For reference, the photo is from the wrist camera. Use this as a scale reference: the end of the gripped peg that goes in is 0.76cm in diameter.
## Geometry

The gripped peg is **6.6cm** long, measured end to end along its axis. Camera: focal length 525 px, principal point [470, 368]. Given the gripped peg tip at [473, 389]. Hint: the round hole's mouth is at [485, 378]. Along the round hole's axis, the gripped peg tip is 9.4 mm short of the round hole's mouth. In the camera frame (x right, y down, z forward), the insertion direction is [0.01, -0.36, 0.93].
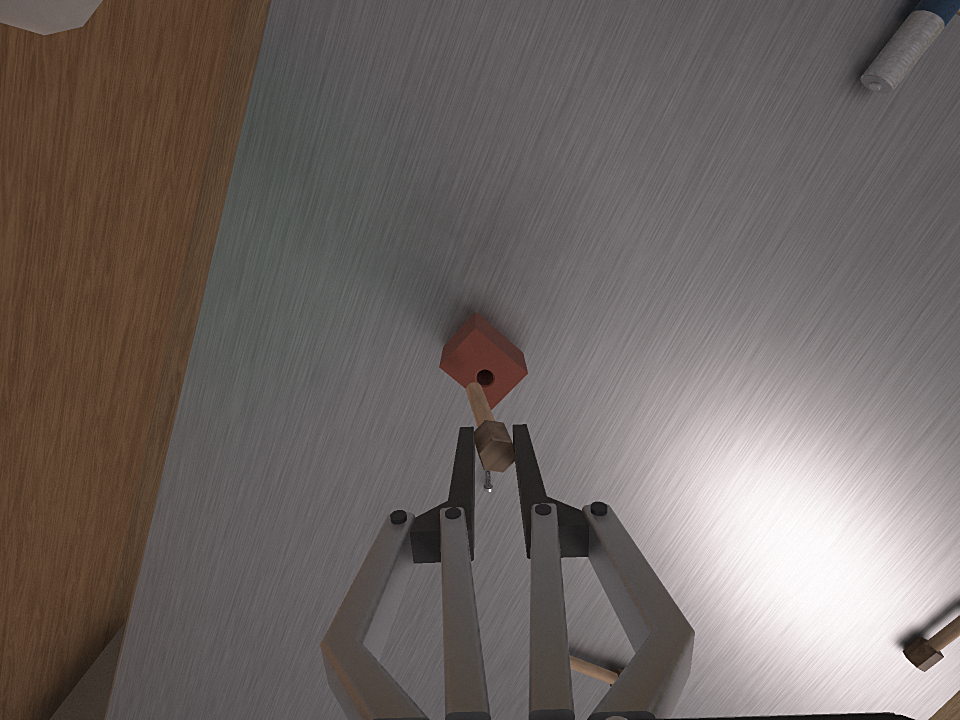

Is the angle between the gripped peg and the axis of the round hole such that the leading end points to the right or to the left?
left
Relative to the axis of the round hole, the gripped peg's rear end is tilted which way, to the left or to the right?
right
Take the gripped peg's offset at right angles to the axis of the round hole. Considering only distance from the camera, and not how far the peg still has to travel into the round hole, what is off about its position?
It is too far from the camera
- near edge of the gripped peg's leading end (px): [473, 383]
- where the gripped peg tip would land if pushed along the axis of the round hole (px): [473, 381]
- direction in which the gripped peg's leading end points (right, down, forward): [-0.12, -0.32, 0.94]
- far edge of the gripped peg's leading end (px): [473, 395]
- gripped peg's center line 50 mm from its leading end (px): [490, 436]
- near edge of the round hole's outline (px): [485, 370]
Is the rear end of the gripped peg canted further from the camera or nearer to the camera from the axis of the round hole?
nearer
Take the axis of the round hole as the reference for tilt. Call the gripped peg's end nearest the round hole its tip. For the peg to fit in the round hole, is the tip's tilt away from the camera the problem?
Yes
